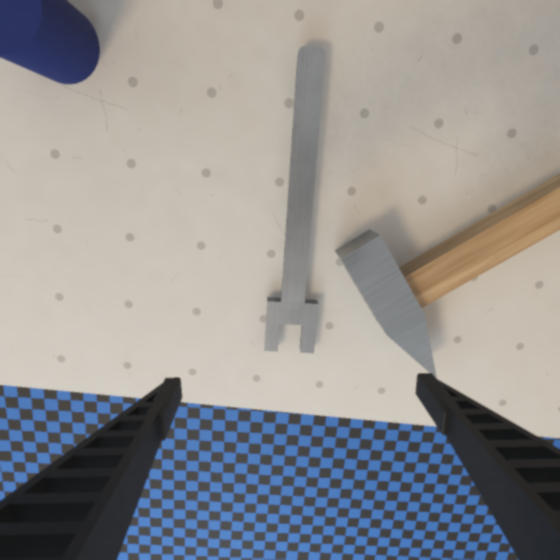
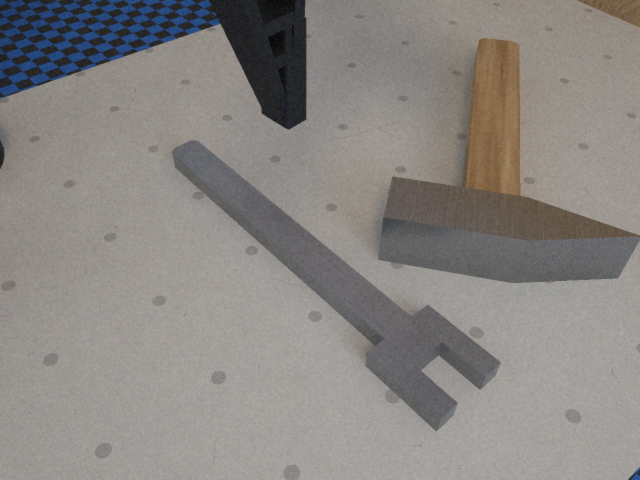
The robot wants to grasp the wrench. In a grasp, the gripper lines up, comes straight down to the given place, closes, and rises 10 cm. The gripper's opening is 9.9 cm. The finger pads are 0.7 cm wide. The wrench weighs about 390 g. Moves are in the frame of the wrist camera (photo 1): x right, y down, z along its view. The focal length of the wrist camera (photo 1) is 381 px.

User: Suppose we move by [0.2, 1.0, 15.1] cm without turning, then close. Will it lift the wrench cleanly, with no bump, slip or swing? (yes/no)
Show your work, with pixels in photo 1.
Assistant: Open fingertips: [231, 348] and [352, 346]
Their height above the table: 0.7 cm
Way in: clear.
The fingers overlap it by 0.4 cm from their tips.
Width at the pads: 4.0 cm
Once gripped, the pads press on it head-on.
Weight: about 390 g
Center of mass: [298, 227], 9.8 cm horizontally from the middle of where it's gripped
That's more twist than the pads can resist.
Answer: no

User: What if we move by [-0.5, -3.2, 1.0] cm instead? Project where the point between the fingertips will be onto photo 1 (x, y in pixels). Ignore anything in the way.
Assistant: [288, 308]

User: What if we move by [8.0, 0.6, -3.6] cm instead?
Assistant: [547, 435]

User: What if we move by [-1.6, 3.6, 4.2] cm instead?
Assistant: [265, 431]

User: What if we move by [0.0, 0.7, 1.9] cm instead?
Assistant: [297, 390]
